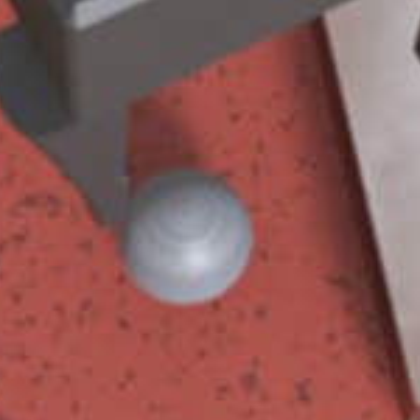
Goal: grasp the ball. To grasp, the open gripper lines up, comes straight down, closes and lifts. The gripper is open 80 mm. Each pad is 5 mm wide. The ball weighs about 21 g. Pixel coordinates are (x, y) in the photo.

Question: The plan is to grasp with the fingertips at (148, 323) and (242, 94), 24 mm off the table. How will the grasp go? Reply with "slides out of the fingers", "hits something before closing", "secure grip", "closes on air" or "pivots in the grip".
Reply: secure grip
